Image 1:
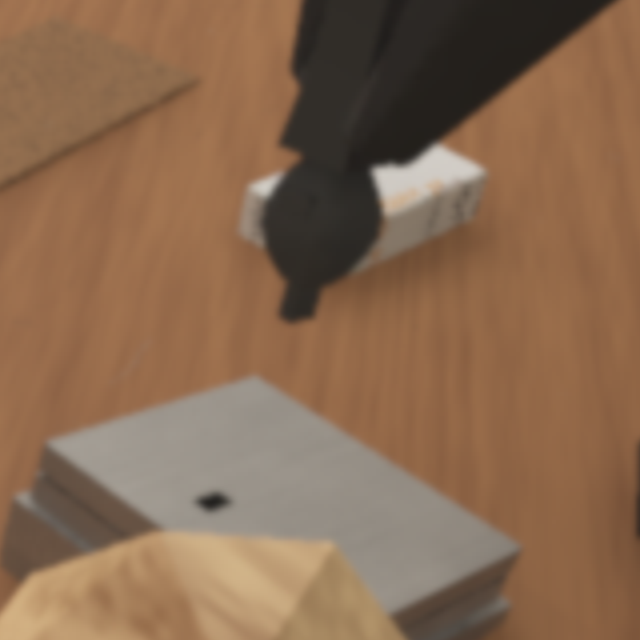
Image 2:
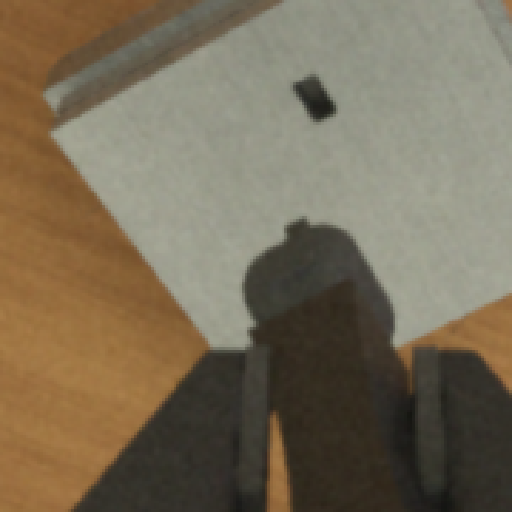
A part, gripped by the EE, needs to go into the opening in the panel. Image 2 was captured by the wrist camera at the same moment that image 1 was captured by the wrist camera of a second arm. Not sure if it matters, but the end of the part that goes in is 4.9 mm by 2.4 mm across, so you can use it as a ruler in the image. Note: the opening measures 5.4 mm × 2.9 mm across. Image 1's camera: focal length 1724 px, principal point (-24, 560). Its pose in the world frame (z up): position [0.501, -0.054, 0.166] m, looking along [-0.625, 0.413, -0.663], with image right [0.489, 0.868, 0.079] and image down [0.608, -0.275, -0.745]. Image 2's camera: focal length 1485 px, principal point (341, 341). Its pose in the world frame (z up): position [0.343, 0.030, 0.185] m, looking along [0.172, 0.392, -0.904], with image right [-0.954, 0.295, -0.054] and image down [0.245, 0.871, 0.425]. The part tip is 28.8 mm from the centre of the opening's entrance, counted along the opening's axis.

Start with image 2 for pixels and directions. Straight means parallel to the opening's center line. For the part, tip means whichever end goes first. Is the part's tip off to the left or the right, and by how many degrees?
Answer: The left, 5°

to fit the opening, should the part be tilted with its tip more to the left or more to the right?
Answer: right

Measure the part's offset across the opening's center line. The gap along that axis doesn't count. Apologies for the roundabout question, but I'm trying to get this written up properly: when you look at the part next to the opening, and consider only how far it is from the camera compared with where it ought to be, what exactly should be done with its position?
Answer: Move it closer to the camera

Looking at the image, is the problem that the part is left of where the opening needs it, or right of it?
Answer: It's left of it.

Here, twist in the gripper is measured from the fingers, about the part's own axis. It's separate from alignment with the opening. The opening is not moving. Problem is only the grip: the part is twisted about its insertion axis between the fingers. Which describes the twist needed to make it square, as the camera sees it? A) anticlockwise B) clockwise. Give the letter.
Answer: B

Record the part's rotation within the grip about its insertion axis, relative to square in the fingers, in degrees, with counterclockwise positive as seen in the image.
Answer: +27°

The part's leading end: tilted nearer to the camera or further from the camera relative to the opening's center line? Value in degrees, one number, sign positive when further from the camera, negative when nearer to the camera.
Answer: 2

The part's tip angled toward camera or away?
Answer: away

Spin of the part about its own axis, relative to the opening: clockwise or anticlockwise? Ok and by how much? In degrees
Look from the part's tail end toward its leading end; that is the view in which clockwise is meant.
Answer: 2 degrees clockwise

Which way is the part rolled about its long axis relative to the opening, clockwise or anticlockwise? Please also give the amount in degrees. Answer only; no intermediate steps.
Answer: 2 degrees clockwise
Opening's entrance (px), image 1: (213, 501)
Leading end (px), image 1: (295, 317)
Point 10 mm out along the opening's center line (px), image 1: (235, 438)
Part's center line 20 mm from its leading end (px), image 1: (337, 161)
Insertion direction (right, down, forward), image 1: [-0.21, 0.80, 0.56]
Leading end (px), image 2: (305, 239)
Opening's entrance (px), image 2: (315, 99)
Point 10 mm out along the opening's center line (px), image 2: (316, 138)
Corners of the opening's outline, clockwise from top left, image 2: (291, 86), (314, 74), (337, 111), (315, 123)
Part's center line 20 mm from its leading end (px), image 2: (328, 345)
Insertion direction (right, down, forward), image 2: [-0.03, -0.56, 0.83]
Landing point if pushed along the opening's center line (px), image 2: (302, 112)
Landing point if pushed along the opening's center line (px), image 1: (228, 508)

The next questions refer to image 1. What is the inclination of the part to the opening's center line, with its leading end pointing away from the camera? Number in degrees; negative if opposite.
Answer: -3

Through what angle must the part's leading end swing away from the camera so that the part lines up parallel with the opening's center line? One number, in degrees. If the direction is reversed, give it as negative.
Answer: 3
